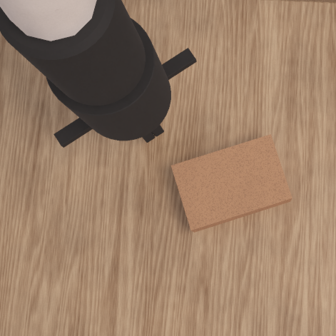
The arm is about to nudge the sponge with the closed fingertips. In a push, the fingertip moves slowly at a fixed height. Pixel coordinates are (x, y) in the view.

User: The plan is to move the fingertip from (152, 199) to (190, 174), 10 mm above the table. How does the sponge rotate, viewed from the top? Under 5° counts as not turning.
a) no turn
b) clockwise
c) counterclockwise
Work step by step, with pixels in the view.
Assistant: In the view, it goes mostly right.
The center of mass is at (232, 184).
The push's line passes above the center of mass.
Pushing right, above the center of mass, turns it clockwise.
Answer: b
